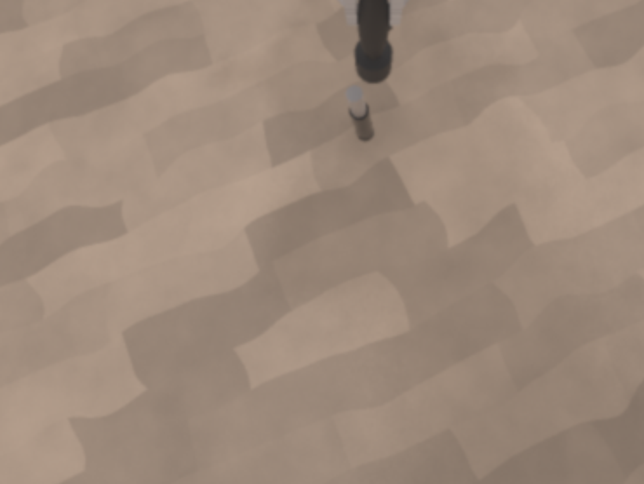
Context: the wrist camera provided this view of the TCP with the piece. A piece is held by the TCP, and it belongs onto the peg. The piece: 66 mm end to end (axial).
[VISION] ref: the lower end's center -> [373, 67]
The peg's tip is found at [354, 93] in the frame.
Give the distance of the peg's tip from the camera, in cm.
19.5 cm
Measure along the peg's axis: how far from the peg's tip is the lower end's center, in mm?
5.2 mm
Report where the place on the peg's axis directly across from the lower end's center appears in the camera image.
[353, 89]
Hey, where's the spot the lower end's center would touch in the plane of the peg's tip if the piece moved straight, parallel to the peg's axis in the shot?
[374, 71]
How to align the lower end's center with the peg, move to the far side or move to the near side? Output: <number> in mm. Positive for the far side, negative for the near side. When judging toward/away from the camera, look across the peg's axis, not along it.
-8.0
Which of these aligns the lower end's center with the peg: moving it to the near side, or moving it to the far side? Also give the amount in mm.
near side, 8.0 mm
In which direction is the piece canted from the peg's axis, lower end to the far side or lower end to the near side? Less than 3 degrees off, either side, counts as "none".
none
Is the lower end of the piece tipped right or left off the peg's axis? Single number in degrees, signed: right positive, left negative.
-2
